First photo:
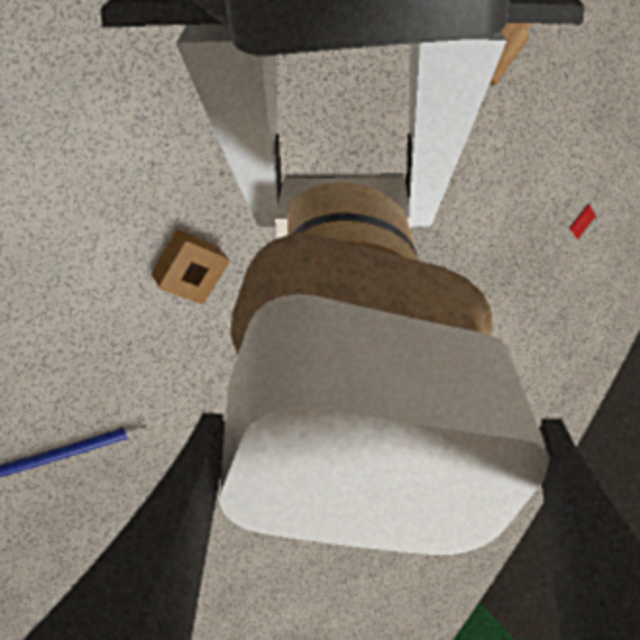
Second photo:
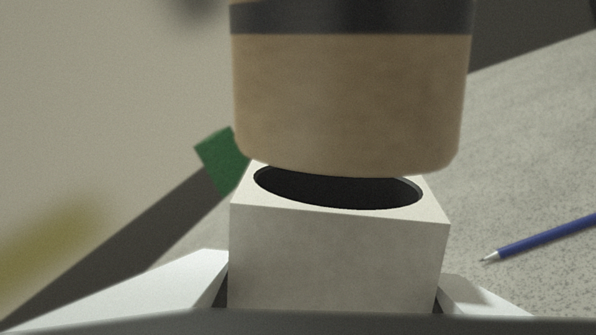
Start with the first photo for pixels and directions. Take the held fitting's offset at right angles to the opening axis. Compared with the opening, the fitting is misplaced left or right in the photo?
Right
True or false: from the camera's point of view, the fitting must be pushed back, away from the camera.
True
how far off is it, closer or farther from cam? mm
closer, 20.4 mm
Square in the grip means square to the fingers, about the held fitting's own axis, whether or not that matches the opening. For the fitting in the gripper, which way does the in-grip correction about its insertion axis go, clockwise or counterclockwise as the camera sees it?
counterclockwise
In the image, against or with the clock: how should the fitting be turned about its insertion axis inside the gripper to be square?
against the clock
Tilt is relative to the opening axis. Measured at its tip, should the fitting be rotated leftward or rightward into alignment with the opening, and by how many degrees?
Rightward, 4°
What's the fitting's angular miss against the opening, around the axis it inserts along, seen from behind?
20 degrees clockwise
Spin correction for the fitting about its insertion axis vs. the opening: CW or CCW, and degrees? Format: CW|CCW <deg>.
CCW 20
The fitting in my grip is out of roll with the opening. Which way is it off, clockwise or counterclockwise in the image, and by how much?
Clockwise, by 20°.
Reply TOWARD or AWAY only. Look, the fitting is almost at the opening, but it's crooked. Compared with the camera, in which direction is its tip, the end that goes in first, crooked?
TOWARD
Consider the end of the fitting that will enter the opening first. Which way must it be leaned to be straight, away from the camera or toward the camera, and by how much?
Away from the camera, 2°
